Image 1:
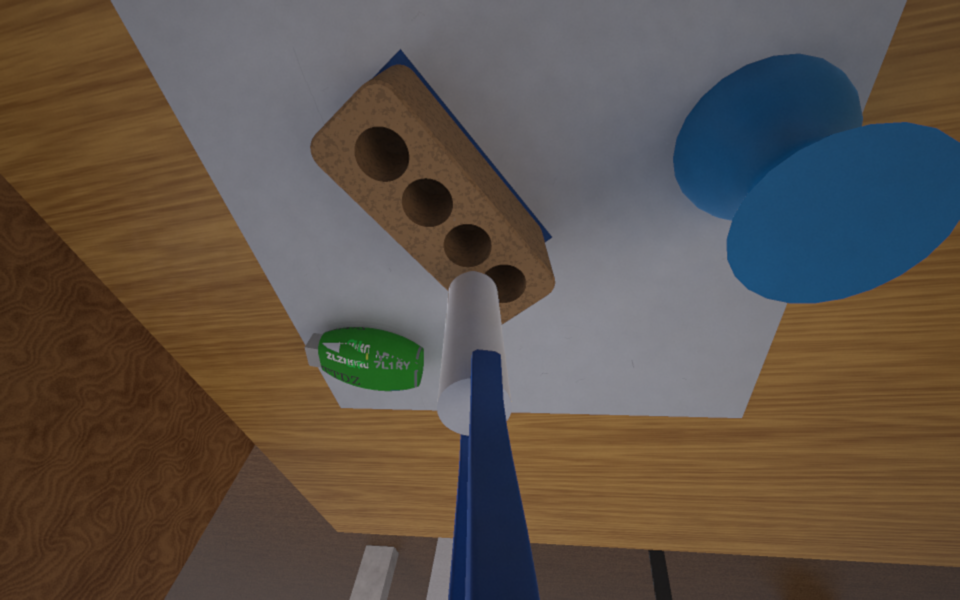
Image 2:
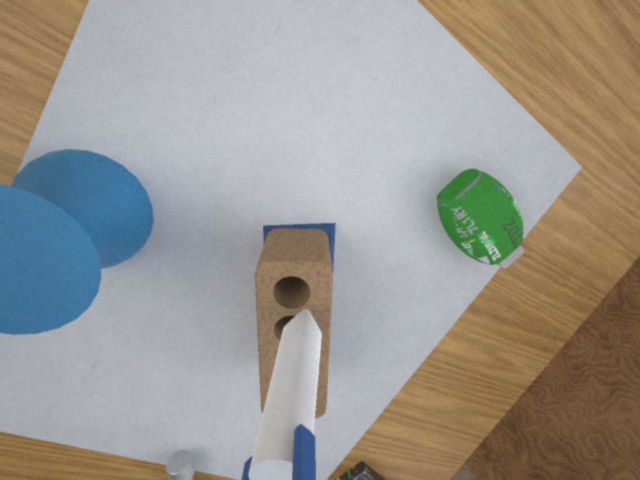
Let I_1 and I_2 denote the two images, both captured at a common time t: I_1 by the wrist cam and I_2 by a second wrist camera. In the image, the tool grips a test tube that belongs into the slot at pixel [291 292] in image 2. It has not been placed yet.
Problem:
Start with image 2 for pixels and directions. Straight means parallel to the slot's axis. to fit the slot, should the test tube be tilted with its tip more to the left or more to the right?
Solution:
left
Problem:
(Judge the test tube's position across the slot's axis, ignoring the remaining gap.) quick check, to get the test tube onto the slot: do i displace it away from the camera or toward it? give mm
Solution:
toward the camera, 12 mm
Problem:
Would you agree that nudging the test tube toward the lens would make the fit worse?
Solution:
No
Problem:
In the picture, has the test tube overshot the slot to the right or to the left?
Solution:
It has overshot to the right.
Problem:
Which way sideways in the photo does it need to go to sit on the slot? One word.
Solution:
left
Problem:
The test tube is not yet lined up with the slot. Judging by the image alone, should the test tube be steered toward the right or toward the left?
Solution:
Toward the left
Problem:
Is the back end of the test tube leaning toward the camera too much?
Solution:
No
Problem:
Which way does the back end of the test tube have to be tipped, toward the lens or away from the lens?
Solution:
Toward the lens
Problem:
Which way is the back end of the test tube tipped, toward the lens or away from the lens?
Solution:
Away from the lens
